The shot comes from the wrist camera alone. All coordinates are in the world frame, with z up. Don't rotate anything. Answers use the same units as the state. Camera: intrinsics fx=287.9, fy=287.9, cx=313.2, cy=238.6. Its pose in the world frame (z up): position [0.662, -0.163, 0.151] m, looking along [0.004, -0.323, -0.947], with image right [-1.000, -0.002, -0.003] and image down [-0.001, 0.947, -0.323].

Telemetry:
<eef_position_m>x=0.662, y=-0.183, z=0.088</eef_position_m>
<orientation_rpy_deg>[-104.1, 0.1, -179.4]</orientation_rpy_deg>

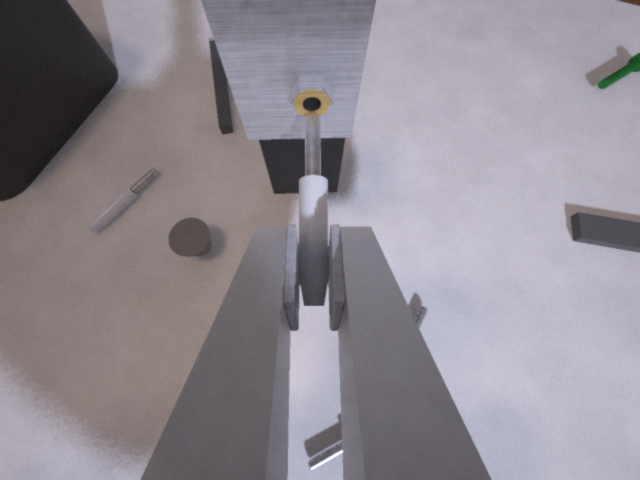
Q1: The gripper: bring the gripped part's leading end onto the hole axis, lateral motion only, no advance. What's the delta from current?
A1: x=0.000, y=0.000, z=0.003
